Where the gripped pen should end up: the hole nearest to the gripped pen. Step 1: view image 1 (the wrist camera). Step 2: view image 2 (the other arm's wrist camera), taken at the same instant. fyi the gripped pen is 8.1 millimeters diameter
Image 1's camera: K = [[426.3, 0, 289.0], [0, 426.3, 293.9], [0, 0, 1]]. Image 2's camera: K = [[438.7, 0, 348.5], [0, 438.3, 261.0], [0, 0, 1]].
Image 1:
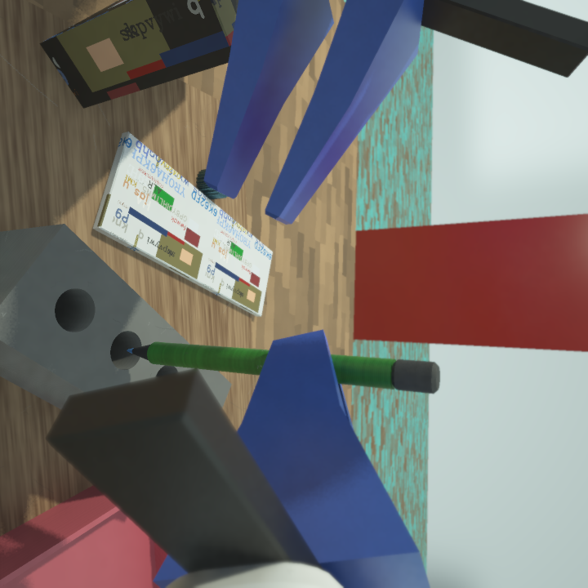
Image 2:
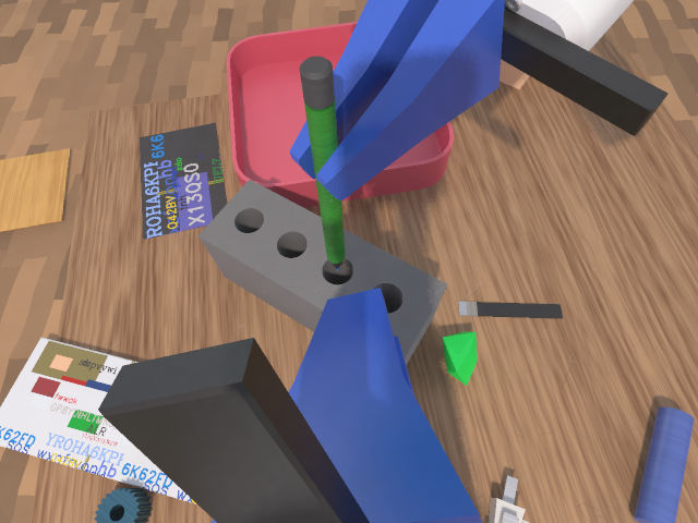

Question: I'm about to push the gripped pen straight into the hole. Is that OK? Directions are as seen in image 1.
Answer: Yes. It's lined up and straight, so slide it straight in.
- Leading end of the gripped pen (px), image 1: [127, 350]
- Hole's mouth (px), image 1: [126, 350]
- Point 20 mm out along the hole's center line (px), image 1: [165, 353]
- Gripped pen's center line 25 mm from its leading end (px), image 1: [177, 354]
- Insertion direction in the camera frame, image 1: [-0.88, 0.00, 0.47]
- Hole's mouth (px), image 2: [337, 270]
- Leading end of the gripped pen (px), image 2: [337, 269]
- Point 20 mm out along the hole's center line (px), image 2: [335, 250]
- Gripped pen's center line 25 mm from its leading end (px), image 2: [334, 243]
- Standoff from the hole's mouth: 0.6 mm
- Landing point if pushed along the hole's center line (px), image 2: [337, 270]
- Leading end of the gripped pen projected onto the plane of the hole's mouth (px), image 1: [126, 350]
